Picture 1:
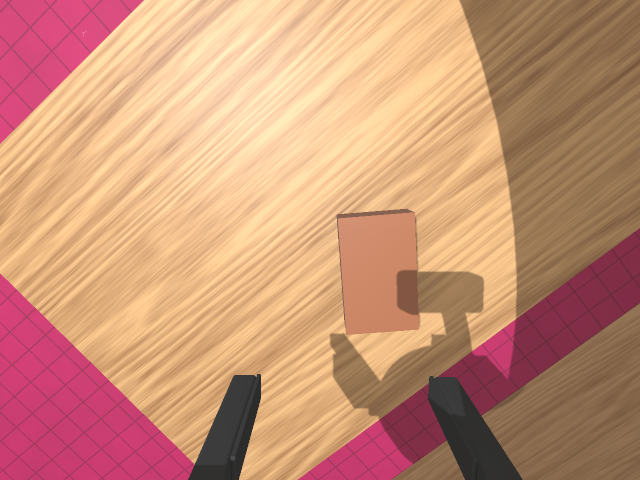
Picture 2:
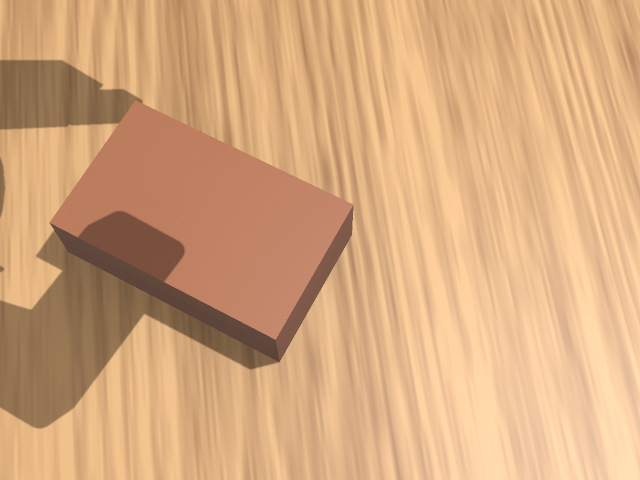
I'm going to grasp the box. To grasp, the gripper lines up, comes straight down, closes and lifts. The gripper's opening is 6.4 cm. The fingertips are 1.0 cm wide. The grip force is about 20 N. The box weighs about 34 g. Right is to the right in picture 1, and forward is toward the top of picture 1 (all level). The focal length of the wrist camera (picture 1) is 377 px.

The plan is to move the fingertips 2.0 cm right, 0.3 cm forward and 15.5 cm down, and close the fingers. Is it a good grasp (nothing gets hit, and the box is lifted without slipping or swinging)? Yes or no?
No

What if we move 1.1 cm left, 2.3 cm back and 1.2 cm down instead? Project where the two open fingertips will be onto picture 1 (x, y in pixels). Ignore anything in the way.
(241, 419) and (392, 421)

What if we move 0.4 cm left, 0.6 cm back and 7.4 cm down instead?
(275, 322) and (385, 324)

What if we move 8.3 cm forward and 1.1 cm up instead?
(248, 162) and (451, 164)
